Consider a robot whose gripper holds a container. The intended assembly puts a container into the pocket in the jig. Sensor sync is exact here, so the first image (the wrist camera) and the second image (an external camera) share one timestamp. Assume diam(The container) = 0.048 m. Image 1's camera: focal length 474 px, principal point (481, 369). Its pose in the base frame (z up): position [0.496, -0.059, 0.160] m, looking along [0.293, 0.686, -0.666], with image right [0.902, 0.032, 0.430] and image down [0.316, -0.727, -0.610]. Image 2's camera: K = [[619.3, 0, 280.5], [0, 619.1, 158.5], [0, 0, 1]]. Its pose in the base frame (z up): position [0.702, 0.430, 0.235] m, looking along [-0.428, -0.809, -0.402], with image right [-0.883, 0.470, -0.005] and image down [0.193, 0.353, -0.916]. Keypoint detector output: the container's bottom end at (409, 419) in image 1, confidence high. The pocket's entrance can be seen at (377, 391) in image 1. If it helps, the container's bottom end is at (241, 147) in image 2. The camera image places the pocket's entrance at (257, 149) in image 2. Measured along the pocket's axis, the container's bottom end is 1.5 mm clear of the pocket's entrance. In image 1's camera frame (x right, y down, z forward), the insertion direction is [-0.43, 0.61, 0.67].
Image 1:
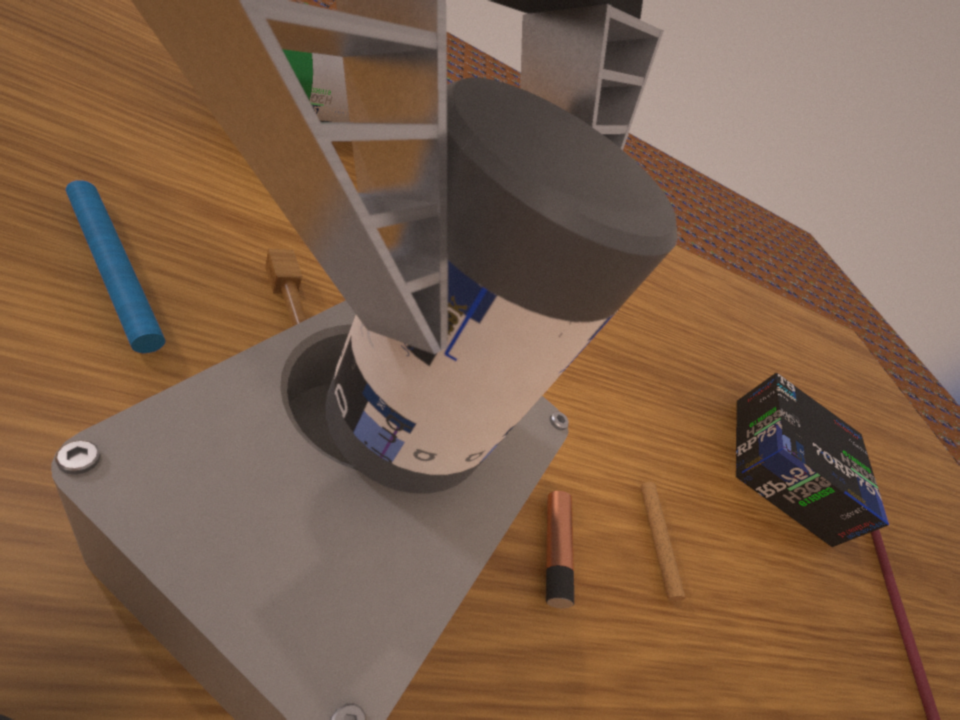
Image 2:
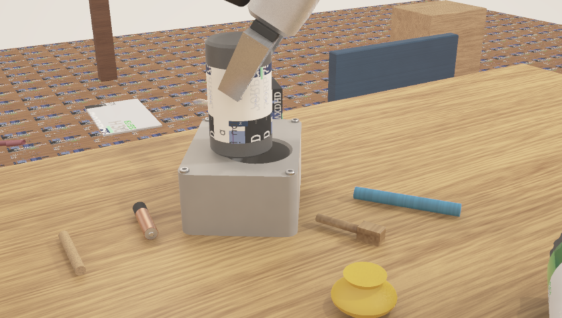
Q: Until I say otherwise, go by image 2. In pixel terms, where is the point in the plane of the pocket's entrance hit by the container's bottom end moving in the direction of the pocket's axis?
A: (241, 148)
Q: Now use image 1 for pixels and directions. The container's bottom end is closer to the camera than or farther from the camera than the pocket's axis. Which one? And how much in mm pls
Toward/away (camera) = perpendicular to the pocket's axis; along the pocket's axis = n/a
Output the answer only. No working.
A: Closer, 5.0 mm
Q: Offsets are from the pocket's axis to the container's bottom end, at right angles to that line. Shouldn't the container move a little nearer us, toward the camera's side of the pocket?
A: No
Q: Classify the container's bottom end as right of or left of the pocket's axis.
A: Right
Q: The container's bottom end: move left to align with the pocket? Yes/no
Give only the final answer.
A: Yes
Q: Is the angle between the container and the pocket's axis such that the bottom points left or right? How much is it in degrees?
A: Right, 0.1 degrees
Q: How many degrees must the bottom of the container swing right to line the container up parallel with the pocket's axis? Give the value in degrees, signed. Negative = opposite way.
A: -0.1
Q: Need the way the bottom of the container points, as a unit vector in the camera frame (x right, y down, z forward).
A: [-0.43, 0.61, 0.67]
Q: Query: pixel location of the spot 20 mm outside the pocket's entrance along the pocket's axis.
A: (398, 348)
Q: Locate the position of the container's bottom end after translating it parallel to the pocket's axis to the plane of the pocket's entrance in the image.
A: (407, 422)
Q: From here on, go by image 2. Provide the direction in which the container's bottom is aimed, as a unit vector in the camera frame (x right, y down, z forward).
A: [0.00, 0.92, 0.40]
